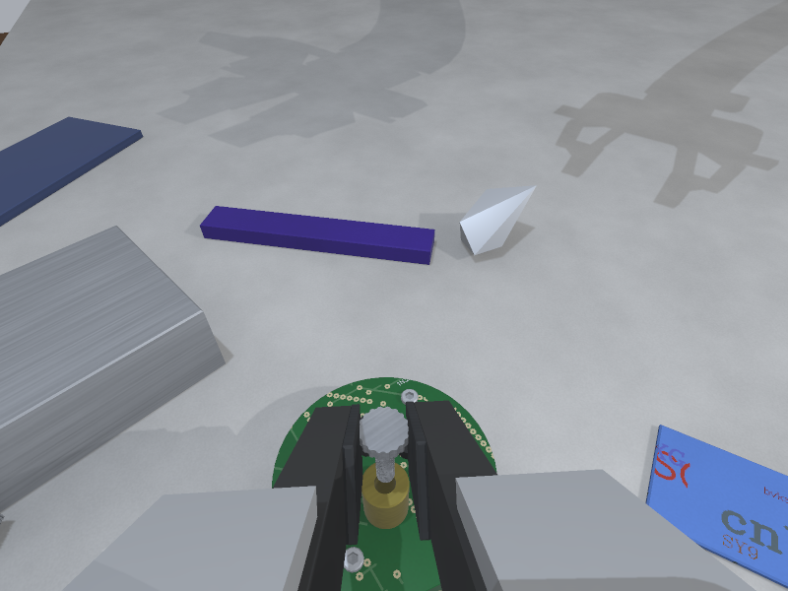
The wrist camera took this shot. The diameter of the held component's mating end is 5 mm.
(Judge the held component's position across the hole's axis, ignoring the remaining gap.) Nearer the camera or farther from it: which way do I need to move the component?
Nearer the camera.

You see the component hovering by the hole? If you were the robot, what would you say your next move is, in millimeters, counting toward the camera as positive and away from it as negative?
+2 mm

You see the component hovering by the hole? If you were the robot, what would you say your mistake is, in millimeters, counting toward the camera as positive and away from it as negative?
-2 mm
